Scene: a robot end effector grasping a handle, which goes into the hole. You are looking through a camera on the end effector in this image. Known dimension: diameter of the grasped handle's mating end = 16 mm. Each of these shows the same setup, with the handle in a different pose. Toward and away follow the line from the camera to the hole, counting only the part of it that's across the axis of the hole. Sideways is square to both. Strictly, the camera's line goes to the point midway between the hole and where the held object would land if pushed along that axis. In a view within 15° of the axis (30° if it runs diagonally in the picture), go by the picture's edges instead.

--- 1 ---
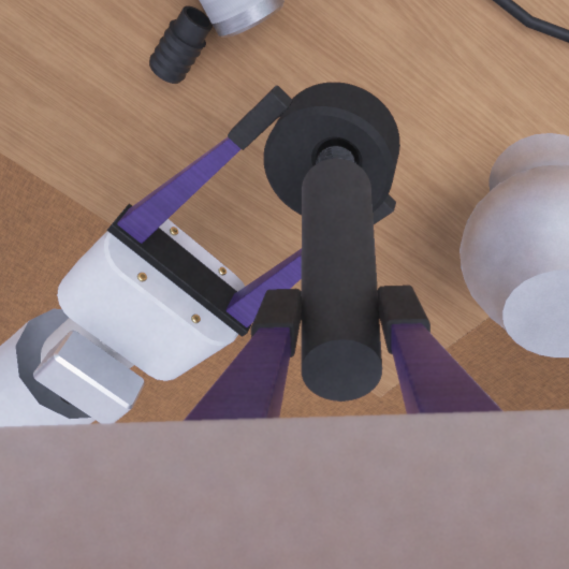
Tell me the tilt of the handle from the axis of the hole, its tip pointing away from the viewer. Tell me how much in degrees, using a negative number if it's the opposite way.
9
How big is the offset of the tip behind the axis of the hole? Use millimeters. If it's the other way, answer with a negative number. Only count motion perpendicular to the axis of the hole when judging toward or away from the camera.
-0.1
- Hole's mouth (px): [336, 160]
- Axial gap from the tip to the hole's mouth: 3.1 mm

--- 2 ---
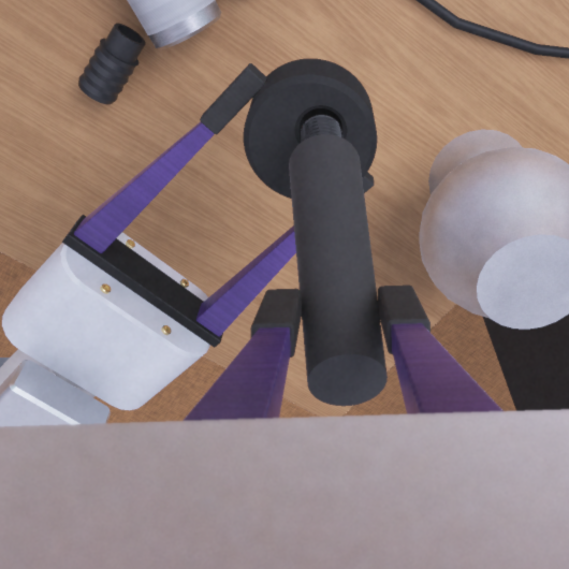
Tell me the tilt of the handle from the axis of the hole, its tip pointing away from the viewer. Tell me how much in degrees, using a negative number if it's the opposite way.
-8
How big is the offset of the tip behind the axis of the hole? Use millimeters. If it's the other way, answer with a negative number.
-2.5
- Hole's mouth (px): [320, 131]
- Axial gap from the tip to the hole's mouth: 9.0 mm

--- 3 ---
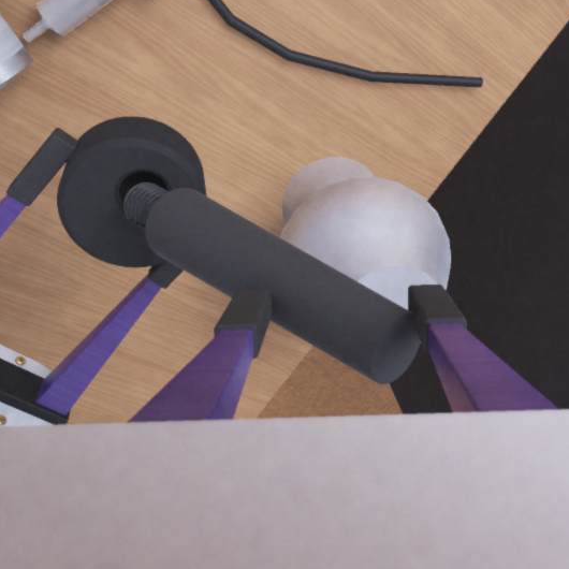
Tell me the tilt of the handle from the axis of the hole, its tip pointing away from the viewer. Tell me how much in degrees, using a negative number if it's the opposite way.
9
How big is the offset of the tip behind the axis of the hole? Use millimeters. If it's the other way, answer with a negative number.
-0.5
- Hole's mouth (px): [143, 195]
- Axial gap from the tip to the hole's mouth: 7.8 mm

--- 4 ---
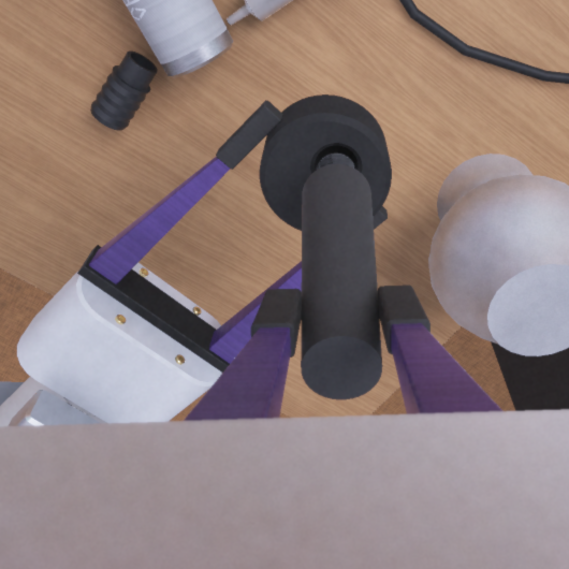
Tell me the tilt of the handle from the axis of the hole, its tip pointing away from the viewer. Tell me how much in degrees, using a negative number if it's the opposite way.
1
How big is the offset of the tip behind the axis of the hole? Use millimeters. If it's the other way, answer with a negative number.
0.2
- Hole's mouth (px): [336, 167]
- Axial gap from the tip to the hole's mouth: 3.3 mm

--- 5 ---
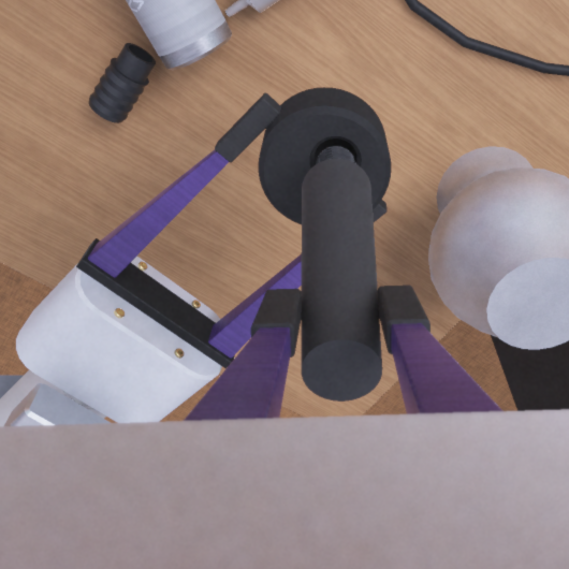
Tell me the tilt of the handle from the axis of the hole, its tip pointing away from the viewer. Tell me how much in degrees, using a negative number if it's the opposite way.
0
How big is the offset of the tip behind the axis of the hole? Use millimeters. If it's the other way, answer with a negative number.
0.0
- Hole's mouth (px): [335, 160]
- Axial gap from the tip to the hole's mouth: 3.5 mm

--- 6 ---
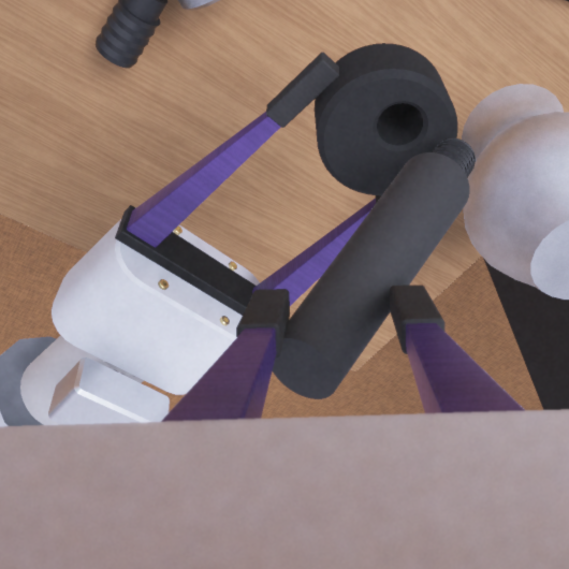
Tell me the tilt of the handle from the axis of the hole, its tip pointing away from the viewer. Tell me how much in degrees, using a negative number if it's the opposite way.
15
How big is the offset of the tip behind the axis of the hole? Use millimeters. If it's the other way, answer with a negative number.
15.7
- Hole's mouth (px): [400, 126]
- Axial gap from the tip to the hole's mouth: 7.5 mm

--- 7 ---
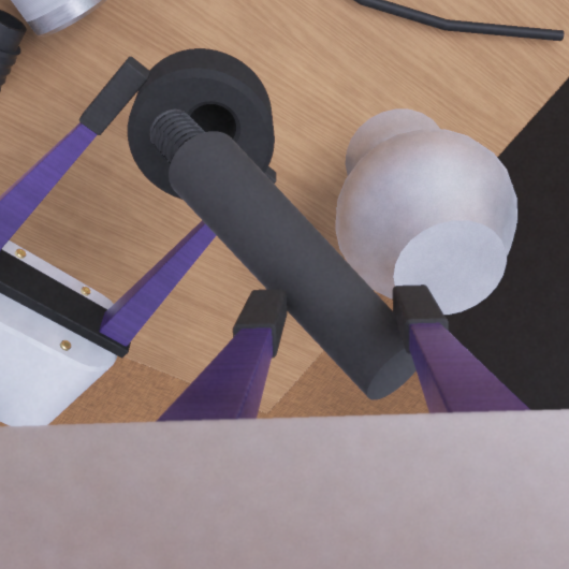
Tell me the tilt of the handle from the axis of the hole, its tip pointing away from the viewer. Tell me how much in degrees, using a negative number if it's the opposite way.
-4
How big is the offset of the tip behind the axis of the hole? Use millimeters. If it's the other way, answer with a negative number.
-1.6
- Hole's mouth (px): [212, 128]
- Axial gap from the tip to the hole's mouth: 11.6 mm

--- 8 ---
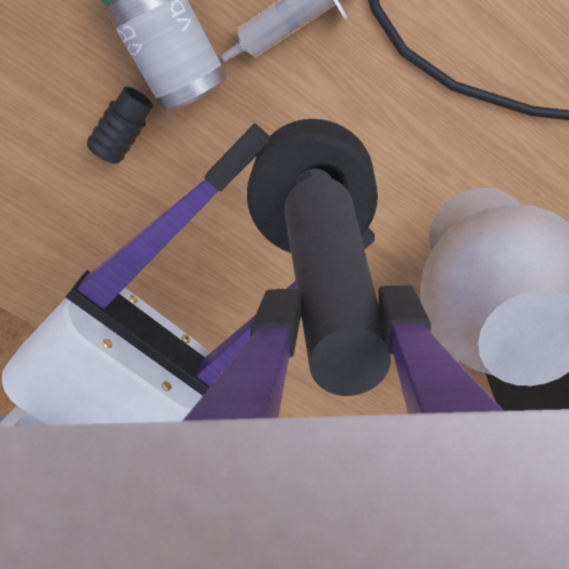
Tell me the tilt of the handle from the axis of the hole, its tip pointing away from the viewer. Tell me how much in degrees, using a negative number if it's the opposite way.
1
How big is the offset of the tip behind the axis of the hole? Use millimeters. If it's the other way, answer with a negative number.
-1.1
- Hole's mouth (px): [322, 187]
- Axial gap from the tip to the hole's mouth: 2.9 mm
